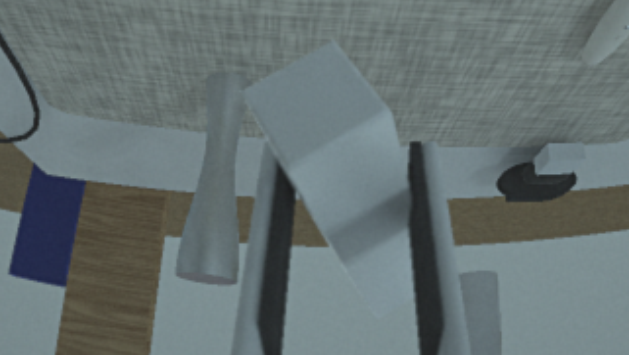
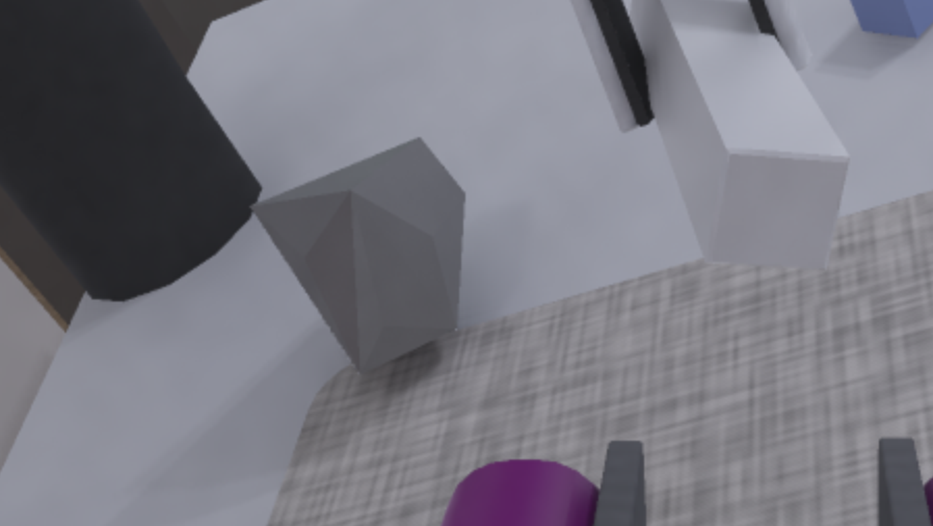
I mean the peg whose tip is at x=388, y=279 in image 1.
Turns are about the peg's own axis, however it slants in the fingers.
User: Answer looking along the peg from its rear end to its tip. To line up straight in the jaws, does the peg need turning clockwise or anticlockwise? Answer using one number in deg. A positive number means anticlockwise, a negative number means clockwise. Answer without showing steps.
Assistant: -31
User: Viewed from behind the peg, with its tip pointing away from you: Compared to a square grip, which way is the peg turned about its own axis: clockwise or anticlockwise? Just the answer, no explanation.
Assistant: anticlockwise
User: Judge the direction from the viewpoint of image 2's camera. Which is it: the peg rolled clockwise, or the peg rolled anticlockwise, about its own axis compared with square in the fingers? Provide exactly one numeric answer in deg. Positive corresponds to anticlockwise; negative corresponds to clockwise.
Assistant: -31
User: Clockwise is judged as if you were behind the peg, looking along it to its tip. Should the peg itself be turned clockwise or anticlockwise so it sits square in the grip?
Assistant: clockwise
